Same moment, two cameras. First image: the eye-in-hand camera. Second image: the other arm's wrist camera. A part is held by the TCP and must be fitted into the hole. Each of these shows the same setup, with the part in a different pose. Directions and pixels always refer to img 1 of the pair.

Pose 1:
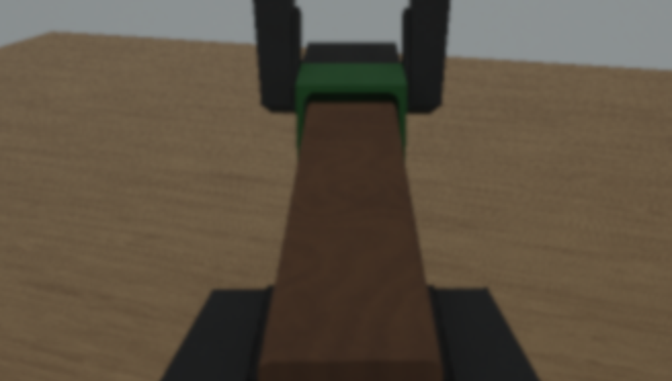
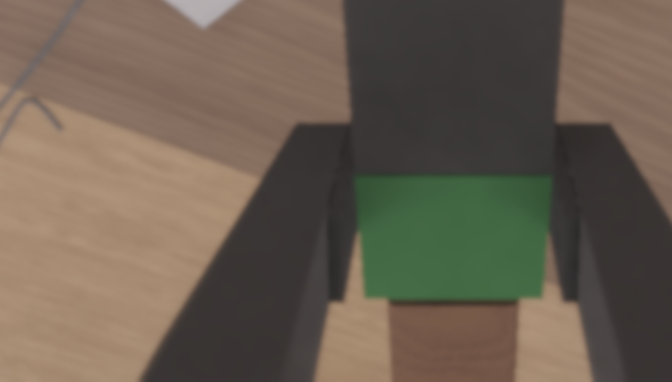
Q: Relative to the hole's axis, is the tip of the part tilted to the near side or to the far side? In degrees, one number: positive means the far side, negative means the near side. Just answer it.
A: 0.0
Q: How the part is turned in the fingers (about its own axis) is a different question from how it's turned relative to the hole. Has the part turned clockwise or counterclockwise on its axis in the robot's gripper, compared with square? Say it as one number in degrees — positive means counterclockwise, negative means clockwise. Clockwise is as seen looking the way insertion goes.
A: 0.0
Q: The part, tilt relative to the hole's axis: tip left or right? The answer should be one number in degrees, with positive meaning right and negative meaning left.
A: 0.0
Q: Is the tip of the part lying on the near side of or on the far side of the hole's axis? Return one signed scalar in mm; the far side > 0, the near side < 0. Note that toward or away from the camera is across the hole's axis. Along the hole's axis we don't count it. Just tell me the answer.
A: 0

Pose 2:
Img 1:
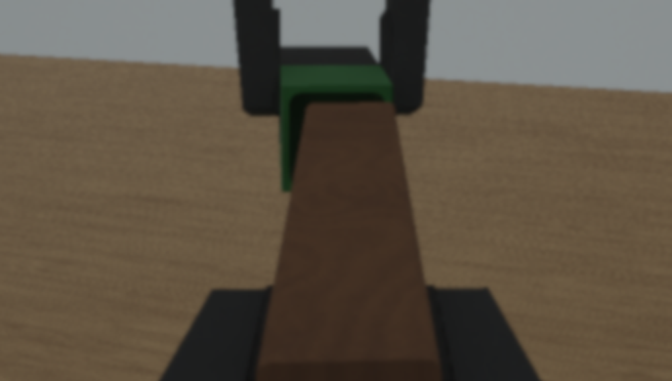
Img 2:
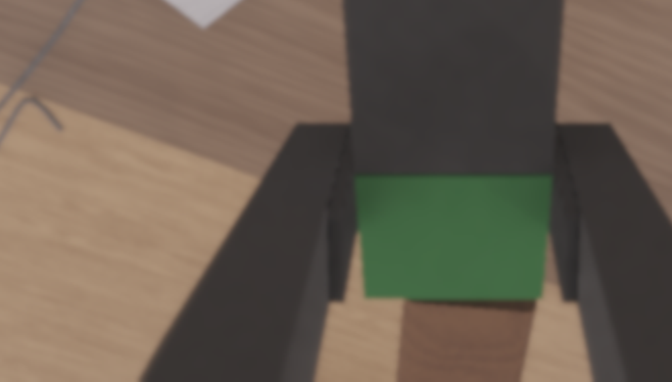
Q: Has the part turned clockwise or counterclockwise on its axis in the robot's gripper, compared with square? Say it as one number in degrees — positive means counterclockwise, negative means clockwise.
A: 1.0
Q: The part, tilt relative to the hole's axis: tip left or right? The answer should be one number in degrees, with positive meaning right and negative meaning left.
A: 5.2
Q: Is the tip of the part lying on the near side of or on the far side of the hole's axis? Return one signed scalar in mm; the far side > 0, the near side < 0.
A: 1

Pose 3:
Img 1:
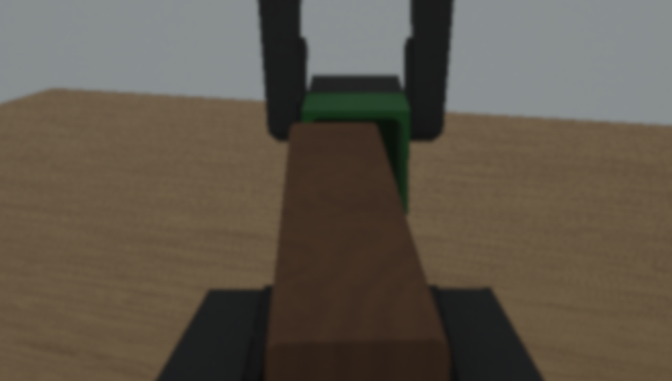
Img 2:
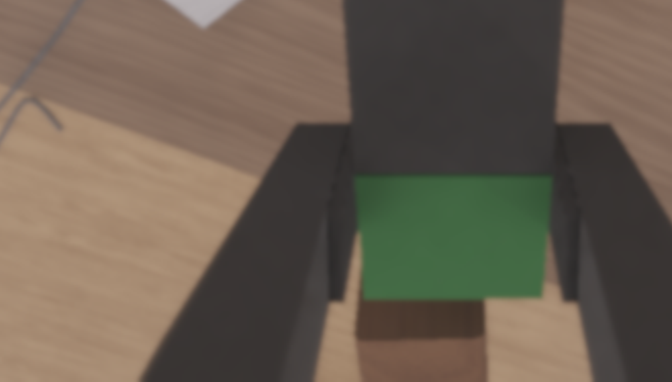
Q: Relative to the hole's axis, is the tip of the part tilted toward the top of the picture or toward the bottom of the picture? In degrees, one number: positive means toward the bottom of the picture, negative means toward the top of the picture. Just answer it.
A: -0.1
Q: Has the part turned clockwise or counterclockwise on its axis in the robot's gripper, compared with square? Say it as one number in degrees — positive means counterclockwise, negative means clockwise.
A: 0.0
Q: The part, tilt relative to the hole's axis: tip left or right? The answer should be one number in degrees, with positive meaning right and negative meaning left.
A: -2.4
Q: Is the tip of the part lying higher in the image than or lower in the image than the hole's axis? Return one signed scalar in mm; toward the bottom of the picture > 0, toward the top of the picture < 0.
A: -2

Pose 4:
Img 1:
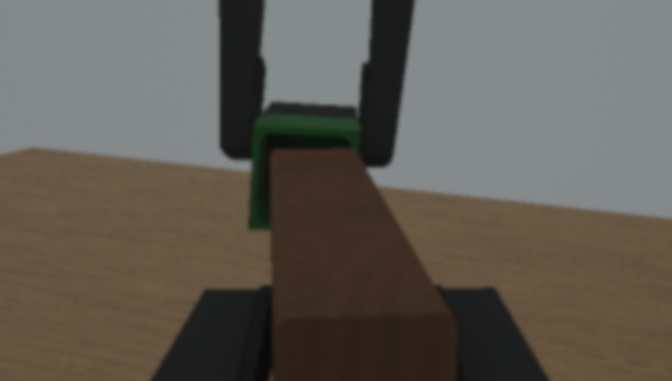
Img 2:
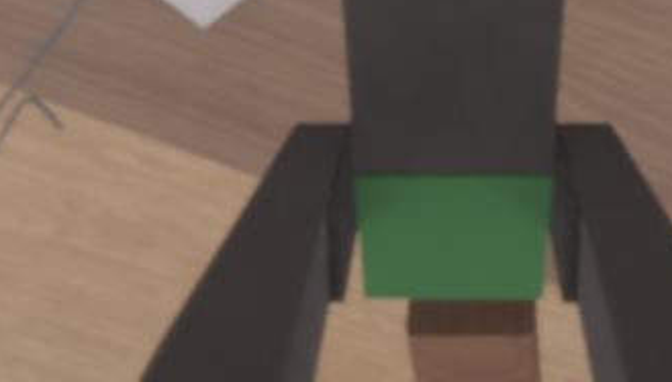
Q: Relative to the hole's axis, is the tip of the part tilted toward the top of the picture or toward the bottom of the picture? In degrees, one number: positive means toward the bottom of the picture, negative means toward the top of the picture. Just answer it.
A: -0.4
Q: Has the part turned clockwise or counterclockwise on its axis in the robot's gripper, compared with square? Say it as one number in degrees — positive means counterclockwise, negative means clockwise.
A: 0.0
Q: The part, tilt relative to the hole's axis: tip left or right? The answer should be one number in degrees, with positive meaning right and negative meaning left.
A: -4.7
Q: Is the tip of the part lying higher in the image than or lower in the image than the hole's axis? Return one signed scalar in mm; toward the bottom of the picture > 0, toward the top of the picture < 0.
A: 0
